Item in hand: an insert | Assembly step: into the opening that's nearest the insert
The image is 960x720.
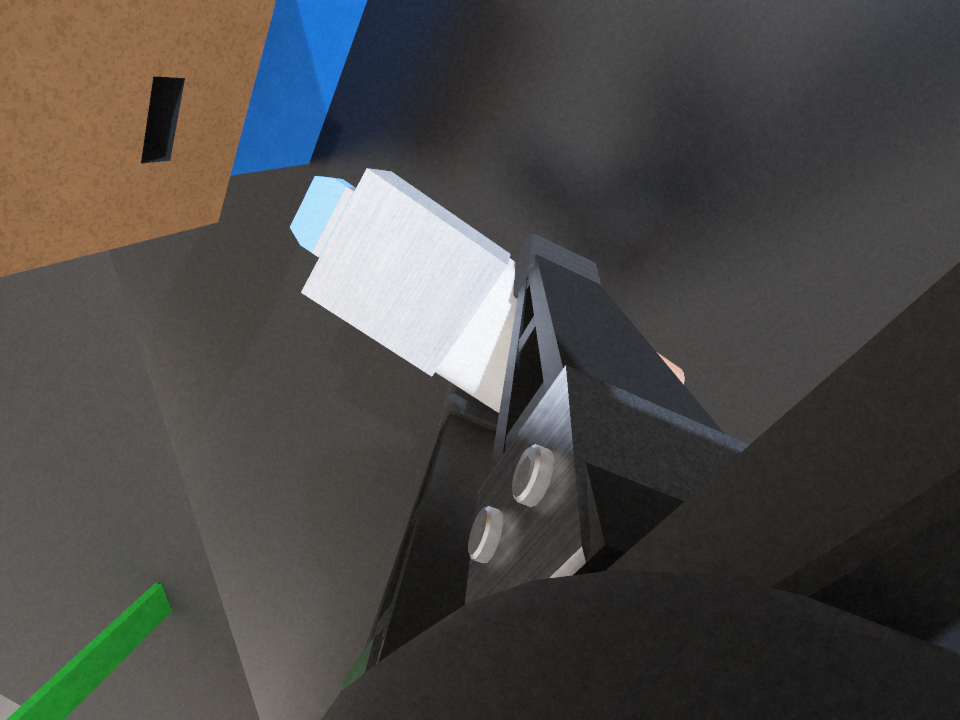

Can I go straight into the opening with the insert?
Not yet. Tilt the insert's tail end 4° down in the image and 6° towards the camera, pivoting on its leading end. Roll it 15° counterclockwise, as seen from its tail end. Move the insert 4.8 mm down in the image and 5.8 mm towards the camera. Then slide it straight in.
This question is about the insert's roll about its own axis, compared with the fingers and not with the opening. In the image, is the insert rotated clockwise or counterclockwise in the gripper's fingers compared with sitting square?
clockwise
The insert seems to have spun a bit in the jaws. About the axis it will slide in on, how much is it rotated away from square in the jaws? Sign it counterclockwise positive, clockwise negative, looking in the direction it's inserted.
-15°
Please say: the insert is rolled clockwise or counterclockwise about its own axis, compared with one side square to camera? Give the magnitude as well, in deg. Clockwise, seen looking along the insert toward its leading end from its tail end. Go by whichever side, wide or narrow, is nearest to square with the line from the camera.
15° counterclockwise
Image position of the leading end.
[305, 201]
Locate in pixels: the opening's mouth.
[162, 121]
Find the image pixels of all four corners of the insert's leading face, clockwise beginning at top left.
[315, 175], [322, 176], [297, 225], [289, 227]
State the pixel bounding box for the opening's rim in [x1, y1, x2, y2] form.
[140, 76, 185, 163]
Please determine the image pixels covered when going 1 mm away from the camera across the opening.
4.2
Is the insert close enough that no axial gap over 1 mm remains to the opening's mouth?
No
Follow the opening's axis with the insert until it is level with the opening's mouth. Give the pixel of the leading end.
[195, 117]
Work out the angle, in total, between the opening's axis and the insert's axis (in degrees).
8
